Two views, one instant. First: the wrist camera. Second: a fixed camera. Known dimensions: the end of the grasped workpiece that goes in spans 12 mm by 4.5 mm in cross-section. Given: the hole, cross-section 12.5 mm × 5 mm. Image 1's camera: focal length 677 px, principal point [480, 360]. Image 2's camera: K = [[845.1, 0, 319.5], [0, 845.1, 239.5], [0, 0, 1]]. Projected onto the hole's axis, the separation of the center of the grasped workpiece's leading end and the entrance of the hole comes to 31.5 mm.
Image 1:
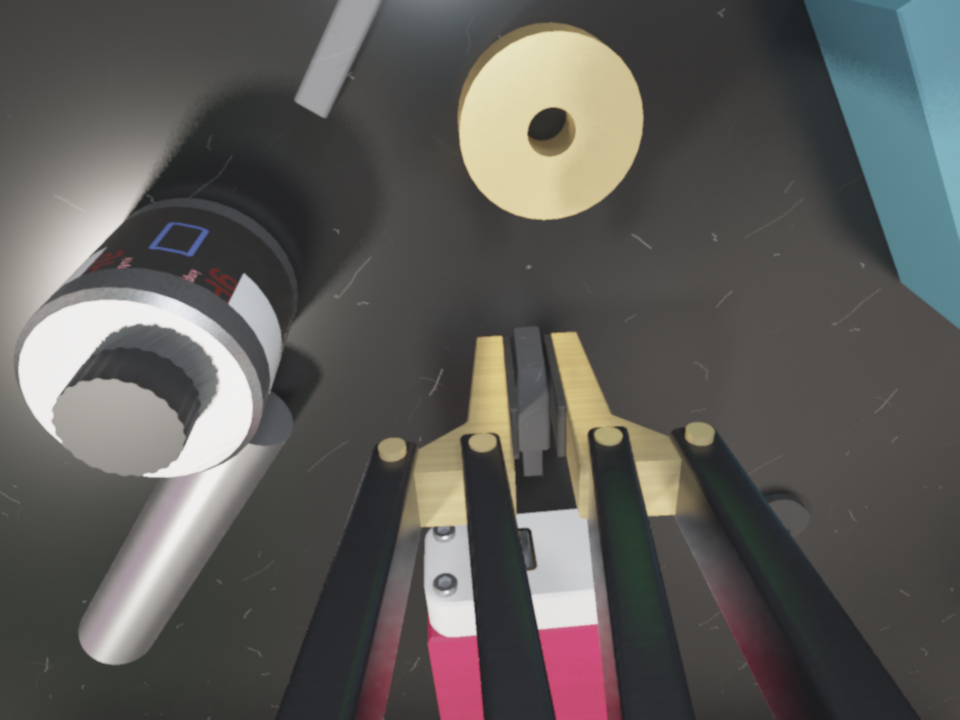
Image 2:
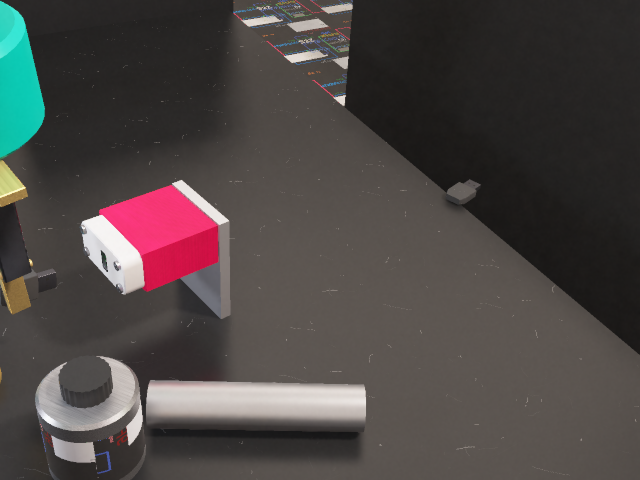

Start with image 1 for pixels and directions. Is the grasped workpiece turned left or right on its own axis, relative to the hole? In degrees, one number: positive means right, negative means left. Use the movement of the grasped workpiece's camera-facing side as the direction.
-3
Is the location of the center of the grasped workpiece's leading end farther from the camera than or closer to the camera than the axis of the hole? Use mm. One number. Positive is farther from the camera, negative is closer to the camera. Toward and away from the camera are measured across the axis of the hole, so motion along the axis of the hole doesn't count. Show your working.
Image 1: tip at [531, 457], hole at [521, 548]
Image 2: tip at [54, 277], hole at [104, 261]
Let g be the gap along the axis, d the offset away from image 1's camera, and s the offset to the right in image 1
s ≈ 3.4 mm
In image 1 it looks 21.5 mm out along the axis: 0.65 g + 0.76 d - 0.01 s = 21.5
In image 2 it looks 31.0 mm out along the axis: 0.95 g + 0.22 d + 0.22 s = 31.0
Solving: g = 31.5 mm, d = 1.4 mm
Answer: 1.4
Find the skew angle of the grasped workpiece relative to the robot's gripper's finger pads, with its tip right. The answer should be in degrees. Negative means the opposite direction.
1
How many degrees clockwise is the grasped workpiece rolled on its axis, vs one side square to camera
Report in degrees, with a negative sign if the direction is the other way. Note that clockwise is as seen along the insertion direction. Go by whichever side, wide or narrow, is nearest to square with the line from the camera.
-4
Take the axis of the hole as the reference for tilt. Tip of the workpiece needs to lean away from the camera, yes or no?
No
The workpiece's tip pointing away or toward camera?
away
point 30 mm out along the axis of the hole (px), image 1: [518, 466]
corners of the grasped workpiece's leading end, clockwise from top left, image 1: [520, 439], [538, 438], [543, 475], [524, 476]
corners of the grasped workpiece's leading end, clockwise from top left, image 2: [53, 268], [56, 272], [56, 287], [53, 283]
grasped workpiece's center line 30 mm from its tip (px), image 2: [6, 292]
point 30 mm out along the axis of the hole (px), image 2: [59, 278]
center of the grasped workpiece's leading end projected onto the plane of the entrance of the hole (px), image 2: [101, 259]
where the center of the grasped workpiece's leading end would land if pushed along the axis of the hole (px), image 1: [533, 544]
